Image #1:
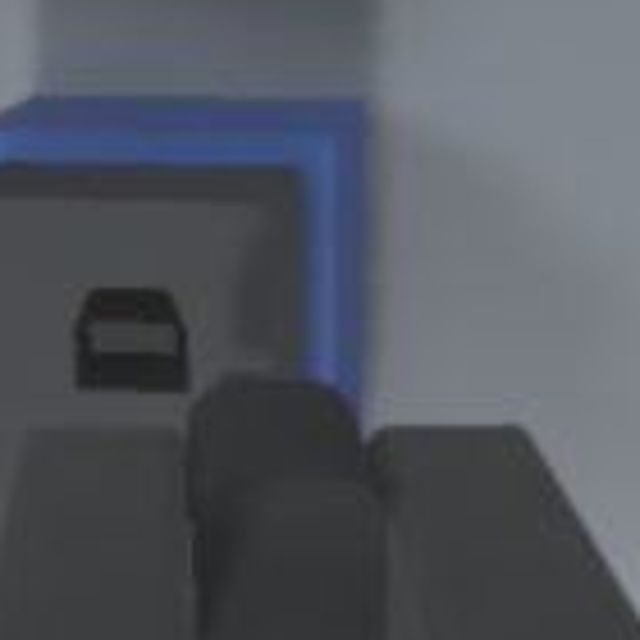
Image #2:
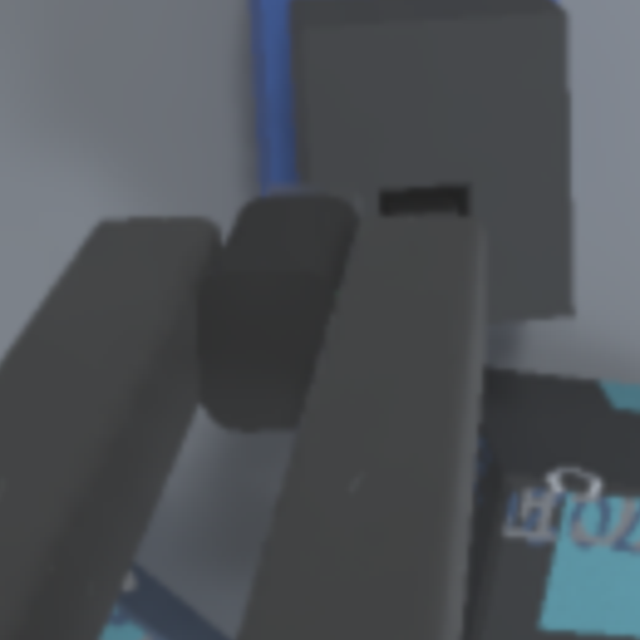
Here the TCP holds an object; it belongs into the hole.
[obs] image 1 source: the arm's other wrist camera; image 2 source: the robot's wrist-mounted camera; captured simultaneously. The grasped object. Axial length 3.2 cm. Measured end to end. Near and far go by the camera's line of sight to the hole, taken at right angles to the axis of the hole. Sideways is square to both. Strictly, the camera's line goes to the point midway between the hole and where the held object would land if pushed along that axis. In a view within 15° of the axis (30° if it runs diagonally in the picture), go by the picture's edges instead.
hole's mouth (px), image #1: (130, 340)
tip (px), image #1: (262, 420)
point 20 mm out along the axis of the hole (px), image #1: (61, 419)
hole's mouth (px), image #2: (426, 226)
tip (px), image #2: (316, 224)
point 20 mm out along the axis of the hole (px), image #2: (461, 293)
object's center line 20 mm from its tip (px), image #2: (289, 298)
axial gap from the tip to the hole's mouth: 8 mm
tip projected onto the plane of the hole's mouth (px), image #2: (307, 201)
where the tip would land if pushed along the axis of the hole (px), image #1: (278, 390)
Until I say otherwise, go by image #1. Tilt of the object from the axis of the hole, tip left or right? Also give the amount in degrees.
12 degrees left
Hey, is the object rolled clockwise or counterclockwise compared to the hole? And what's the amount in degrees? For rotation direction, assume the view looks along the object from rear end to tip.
1 degree clockwise
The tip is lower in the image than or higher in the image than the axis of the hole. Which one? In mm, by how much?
3 mm lower
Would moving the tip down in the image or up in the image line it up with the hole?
up
